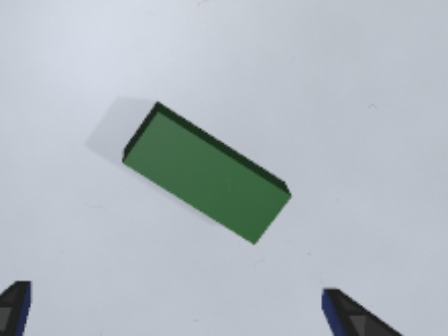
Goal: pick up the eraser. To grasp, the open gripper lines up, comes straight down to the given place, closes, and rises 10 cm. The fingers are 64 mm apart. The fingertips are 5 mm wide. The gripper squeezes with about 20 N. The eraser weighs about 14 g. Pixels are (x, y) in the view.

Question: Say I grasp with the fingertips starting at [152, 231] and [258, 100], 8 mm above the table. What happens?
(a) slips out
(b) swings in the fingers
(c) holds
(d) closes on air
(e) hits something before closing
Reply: c
